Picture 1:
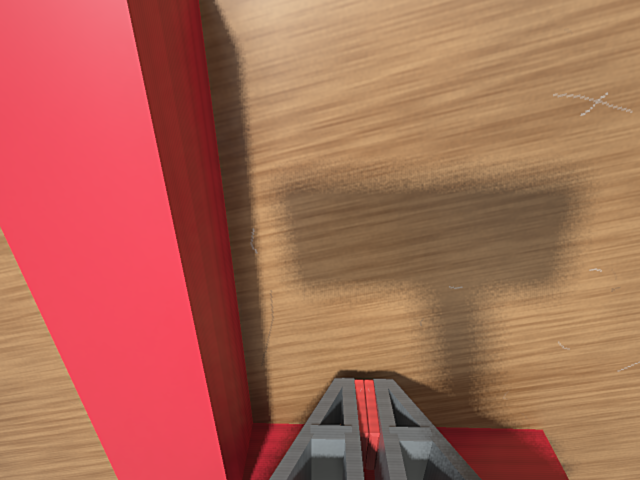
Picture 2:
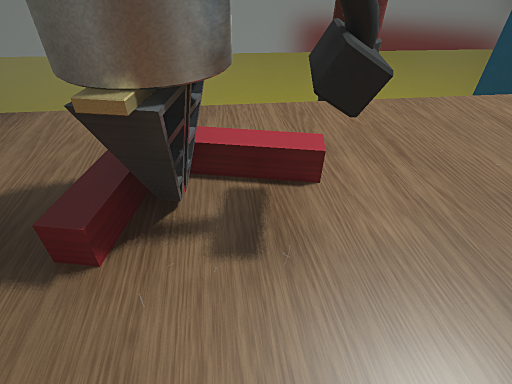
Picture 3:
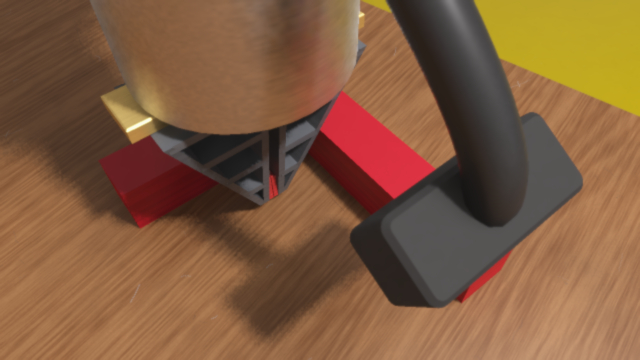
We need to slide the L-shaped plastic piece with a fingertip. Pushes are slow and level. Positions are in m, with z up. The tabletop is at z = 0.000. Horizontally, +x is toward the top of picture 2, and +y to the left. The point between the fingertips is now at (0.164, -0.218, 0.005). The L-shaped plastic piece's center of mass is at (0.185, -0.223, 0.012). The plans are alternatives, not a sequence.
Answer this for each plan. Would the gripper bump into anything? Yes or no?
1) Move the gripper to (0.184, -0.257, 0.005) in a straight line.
Yes
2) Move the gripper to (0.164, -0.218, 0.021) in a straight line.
No
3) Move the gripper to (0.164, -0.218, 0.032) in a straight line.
No
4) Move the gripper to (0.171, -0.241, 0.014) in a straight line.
No
